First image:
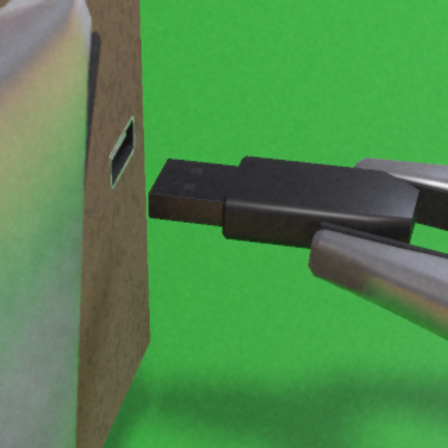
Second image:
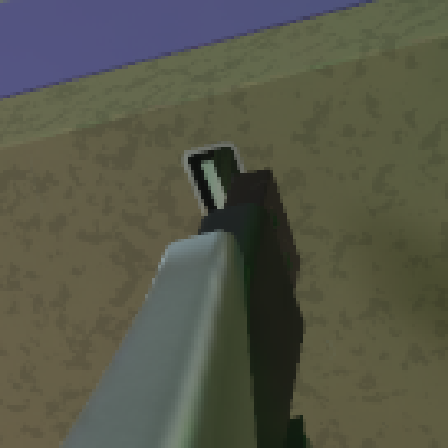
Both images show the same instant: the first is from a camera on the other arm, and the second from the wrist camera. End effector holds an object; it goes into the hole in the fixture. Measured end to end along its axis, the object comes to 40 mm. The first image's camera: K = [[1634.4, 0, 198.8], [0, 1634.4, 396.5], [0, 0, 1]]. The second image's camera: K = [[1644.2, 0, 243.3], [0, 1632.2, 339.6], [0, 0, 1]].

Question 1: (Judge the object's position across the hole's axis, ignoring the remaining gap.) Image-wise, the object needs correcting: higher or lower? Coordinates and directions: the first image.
Higher
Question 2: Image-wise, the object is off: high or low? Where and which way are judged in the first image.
Low
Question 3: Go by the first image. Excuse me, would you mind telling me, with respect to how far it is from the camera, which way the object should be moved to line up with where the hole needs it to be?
Nearer the camera
